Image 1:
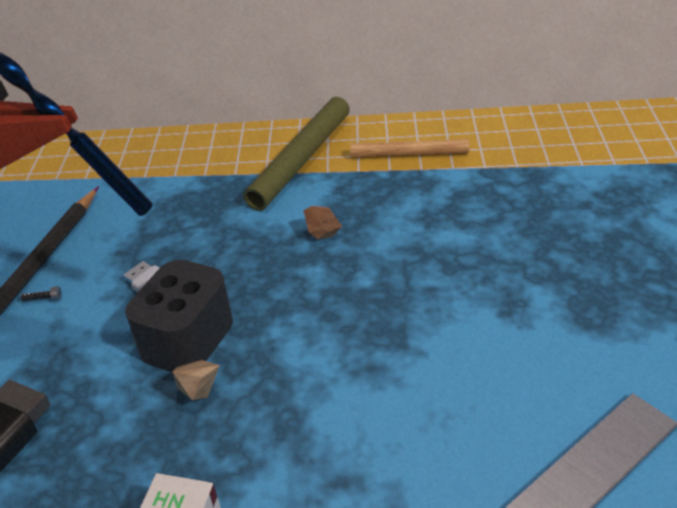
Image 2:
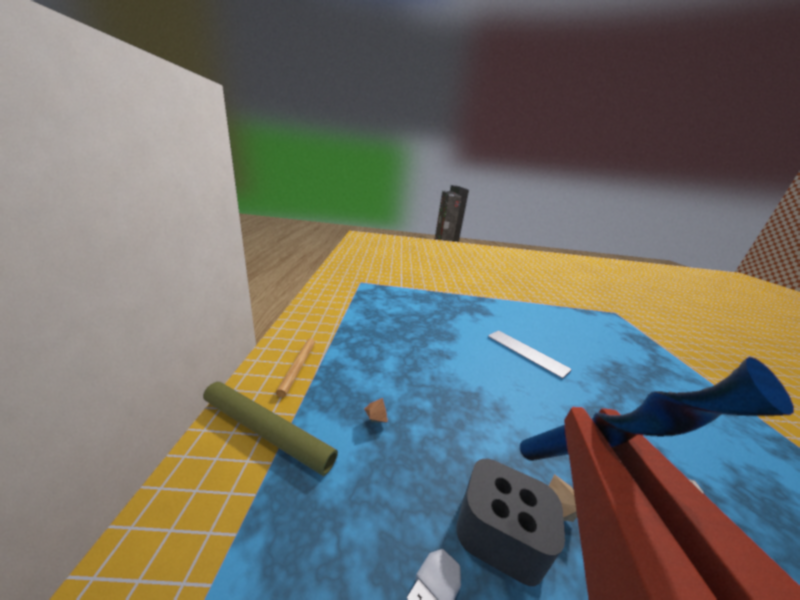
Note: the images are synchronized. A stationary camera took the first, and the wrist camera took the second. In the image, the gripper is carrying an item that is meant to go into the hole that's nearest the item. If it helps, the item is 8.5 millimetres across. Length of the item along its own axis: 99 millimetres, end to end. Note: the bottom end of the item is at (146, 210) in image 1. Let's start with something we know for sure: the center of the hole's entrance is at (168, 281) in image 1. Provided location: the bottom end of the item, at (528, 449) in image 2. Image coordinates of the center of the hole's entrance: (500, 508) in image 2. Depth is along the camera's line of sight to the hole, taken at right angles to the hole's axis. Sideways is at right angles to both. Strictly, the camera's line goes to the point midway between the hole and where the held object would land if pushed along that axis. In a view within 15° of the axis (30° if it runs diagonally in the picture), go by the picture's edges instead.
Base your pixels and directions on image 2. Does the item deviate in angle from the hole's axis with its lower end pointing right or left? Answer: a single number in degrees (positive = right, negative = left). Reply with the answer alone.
-14
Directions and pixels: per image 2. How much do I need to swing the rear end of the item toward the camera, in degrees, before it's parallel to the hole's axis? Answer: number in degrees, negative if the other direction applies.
-30
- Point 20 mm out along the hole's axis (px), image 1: (160, 250)
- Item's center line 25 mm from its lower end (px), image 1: (107, 170)
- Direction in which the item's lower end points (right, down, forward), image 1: [0.59, 0.68, 0.44]
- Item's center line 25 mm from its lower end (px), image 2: (553, 443)
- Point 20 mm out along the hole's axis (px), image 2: (511, 483)
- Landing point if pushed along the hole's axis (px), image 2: (502, 510)
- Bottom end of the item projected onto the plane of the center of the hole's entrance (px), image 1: (167, 282)
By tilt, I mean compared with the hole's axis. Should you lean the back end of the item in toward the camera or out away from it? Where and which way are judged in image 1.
toward
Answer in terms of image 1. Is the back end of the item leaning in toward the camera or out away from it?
away
